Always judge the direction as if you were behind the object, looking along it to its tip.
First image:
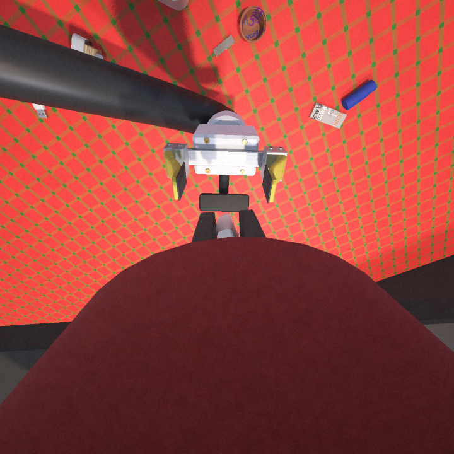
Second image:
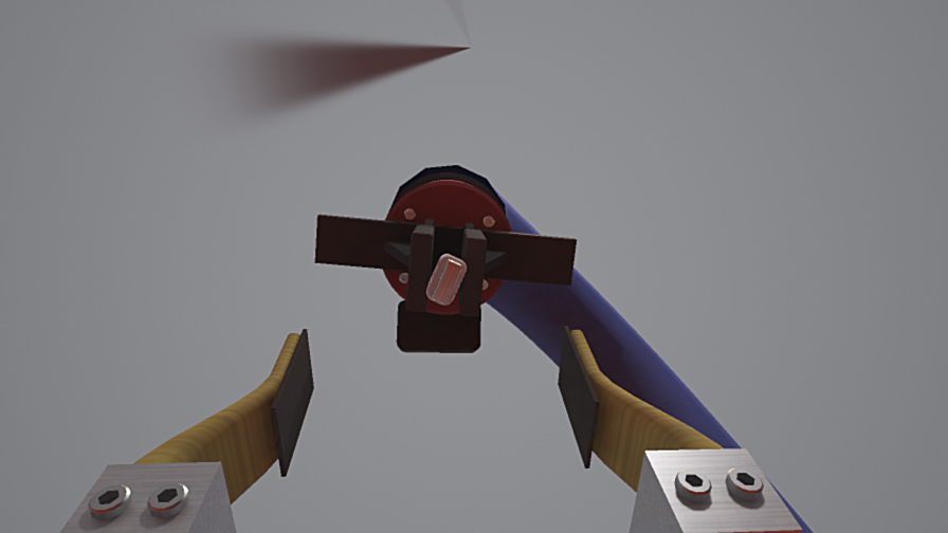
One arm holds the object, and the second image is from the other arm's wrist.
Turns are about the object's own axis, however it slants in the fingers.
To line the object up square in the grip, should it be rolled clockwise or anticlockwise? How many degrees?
clockwise, 19°

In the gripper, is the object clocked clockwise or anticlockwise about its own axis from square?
anticlockwise
